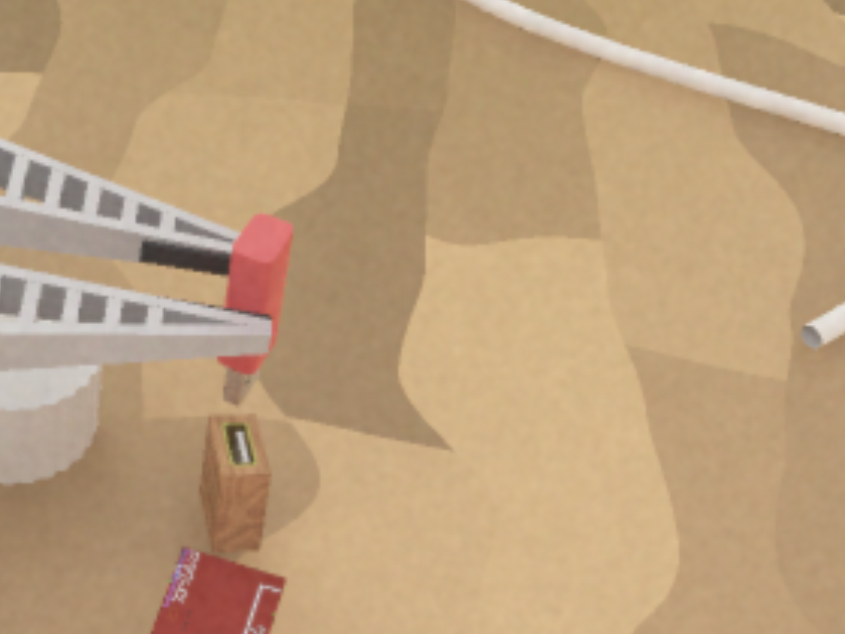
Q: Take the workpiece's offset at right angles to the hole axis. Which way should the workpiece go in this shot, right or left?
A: It should go right.
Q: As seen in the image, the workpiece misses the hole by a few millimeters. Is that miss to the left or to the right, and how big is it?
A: To the left, 1.5 mm
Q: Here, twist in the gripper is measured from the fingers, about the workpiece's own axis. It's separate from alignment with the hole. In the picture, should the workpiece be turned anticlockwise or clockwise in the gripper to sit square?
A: anticlockwise
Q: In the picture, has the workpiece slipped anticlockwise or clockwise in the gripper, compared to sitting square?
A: clockwise
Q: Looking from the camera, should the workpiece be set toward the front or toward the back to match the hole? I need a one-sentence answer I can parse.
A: It should be set toward the front.
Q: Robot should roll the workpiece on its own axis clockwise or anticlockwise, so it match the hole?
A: anticlockwise
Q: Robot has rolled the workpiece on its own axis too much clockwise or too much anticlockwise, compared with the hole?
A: clockwise
